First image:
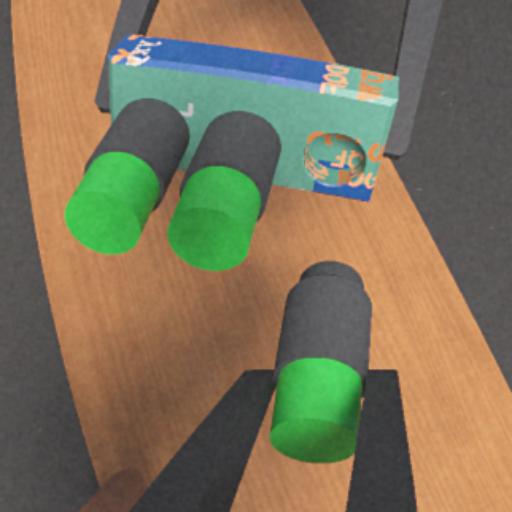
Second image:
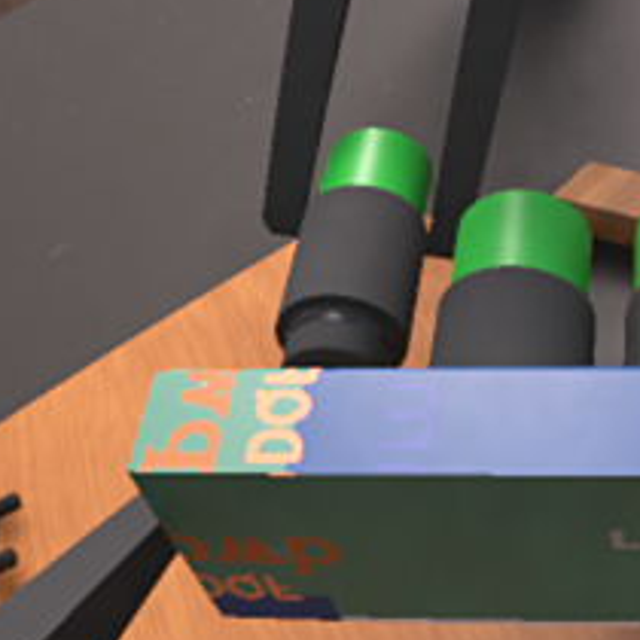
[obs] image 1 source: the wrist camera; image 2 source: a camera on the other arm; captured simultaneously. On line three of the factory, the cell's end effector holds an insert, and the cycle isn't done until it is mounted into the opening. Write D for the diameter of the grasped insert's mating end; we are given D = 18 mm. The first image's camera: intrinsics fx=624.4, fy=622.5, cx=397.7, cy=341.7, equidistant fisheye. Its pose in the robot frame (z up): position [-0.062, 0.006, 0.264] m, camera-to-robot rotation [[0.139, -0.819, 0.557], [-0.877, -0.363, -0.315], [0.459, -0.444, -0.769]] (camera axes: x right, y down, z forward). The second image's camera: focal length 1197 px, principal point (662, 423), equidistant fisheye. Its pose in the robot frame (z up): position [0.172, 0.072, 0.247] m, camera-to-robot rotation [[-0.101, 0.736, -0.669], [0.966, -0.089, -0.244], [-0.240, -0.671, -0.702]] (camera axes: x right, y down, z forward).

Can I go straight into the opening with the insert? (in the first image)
Not yet. Shift the insert 4 mm to the left and 20 mm toward the viewer. Then push it straight in.
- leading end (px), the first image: (331, 283)
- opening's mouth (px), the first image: (334, 160)
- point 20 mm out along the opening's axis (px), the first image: (327, 202)
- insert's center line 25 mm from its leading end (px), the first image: (323, 353)
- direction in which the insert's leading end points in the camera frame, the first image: [0.01, -0.77, 0.64]
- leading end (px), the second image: (333, 381)
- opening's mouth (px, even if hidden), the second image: (303, 467)
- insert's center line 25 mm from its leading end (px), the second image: (357, 268)
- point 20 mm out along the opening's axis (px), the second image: (327, 352)
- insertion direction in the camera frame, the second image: [0.00, 0.81, -0.58]
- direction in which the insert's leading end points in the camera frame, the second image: [0.00, 0.81, -0.58]
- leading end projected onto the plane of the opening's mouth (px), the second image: (302, 540)
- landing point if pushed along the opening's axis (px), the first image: (340, 215)
